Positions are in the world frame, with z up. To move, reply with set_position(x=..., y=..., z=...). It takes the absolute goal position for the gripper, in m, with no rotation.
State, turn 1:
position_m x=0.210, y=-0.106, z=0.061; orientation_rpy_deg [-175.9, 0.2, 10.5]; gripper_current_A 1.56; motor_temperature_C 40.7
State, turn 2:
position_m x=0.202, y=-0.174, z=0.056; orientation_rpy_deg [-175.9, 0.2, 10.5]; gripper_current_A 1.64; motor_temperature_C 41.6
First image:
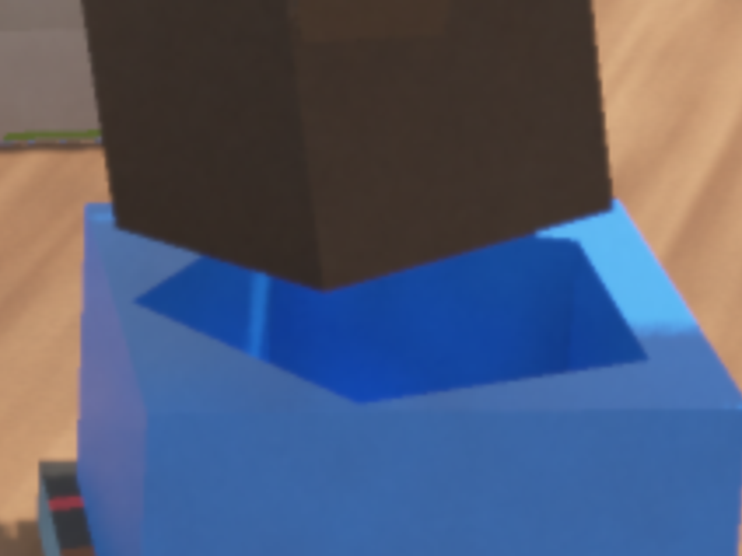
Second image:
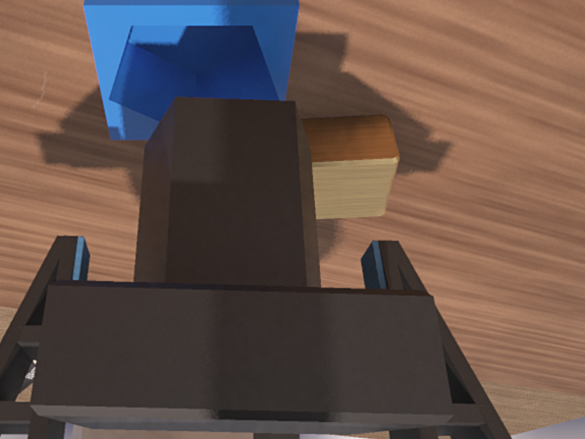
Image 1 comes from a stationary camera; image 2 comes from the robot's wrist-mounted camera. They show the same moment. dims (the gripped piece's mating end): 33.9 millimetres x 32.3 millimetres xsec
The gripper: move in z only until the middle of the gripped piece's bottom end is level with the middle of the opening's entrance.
set_position(x=0.202, y=-0.174, z=0.045)
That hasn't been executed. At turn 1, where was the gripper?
x=0.210, y=-0.106, z=0.061
